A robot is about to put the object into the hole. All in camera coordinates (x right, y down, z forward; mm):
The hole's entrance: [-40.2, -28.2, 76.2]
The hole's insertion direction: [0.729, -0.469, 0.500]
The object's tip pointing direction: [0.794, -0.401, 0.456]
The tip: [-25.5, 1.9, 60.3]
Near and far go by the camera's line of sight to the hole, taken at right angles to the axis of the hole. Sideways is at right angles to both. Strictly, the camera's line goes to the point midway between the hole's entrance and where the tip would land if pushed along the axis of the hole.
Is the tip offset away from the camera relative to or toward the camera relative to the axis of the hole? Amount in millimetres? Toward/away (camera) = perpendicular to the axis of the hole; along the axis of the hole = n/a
toward, 23.7 mm
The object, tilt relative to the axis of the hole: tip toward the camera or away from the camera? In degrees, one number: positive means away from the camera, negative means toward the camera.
-4.5
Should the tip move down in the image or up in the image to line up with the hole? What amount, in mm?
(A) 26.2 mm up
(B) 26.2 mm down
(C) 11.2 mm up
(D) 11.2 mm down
A
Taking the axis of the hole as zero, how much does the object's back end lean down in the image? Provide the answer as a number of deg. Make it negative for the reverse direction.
-3.9
